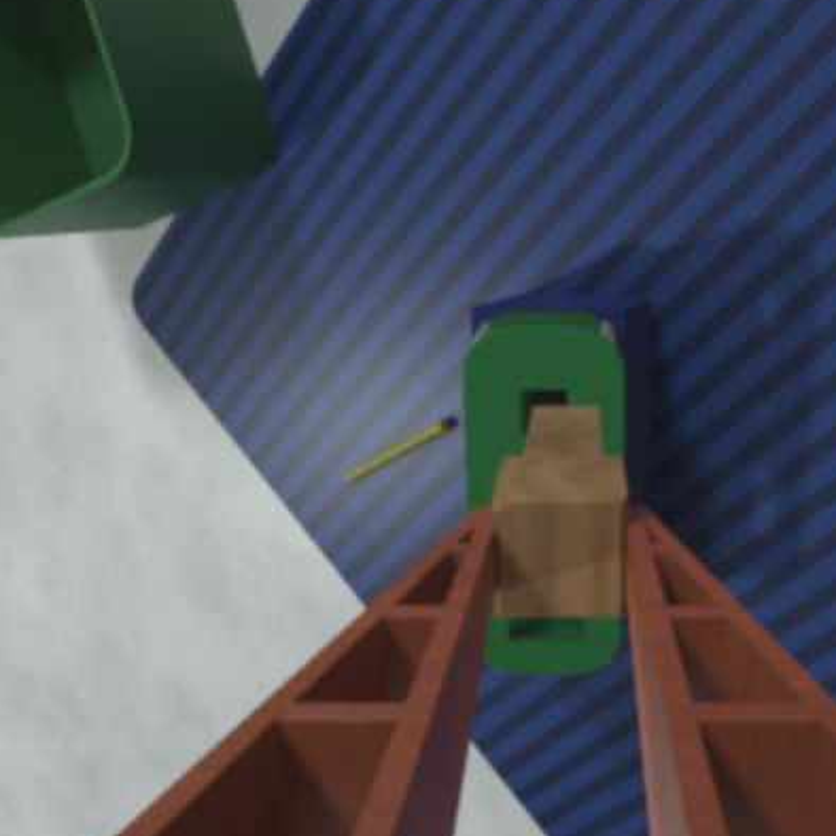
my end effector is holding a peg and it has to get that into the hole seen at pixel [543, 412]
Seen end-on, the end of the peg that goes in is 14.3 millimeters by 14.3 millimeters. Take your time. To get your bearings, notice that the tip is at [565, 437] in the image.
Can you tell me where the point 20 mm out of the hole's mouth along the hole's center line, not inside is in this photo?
[540, 432]

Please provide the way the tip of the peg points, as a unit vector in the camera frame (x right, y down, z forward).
[0.00, -0.22, 0.98]

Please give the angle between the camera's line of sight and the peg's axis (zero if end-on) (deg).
17

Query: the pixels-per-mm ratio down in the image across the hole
3.2

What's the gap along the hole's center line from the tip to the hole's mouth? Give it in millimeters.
70.4 mm

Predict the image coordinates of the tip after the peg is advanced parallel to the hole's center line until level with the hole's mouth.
[571, 366]

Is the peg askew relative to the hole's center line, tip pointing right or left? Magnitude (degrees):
1° left

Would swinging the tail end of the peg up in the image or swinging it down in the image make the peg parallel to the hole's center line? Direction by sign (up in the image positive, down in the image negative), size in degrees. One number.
-1

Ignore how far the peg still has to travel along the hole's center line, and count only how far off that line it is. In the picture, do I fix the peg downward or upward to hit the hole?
Fix it downward in the picture.

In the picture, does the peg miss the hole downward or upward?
It misses upward in the picture.

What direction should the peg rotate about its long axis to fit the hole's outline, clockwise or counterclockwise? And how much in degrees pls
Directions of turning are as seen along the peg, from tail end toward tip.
0°
